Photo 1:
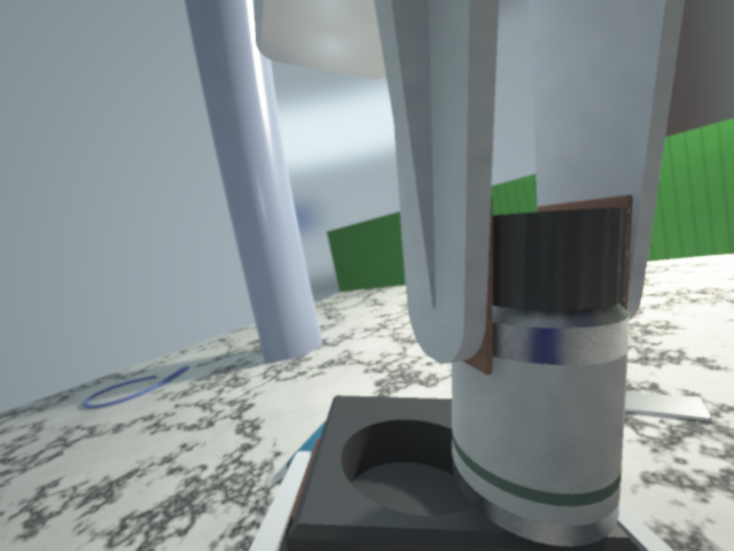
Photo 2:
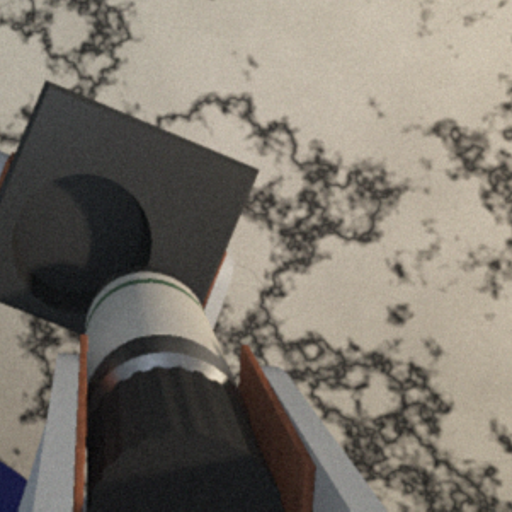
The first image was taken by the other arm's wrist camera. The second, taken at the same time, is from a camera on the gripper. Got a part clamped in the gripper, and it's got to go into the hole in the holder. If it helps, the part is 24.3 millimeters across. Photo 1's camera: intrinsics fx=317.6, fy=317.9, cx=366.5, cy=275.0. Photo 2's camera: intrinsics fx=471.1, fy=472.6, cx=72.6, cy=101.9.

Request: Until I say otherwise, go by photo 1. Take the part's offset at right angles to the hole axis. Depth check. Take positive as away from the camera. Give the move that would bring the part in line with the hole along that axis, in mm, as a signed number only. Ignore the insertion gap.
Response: +4
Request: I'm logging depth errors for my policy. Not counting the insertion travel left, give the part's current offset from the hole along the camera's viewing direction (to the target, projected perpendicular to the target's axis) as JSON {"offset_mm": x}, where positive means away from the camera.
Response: {"offset_mm": -4}
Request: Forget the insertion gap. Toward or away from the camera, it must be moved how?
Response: Away from the camera
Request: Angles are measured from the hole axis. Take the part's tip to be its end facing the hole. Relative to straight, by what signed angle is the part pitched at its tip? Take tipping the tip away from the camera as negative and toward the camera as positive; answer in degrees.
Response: -5°
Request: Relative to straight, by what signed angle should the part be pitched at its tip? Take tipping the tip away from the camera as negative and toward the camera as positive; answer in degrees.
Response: +5°
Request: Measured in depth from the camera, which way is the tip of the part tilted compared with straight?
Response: Away from the camera
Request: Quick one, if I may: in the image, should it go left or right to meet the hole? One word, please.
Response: left
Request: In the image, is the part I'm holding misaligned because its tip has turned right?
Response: Yes
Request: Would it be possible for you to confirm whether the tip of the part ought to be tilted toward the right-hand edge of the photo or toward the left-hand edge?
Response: It ought to be tilted toward the left-hand edge.
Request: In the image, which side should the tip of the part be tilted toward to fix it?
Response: Left
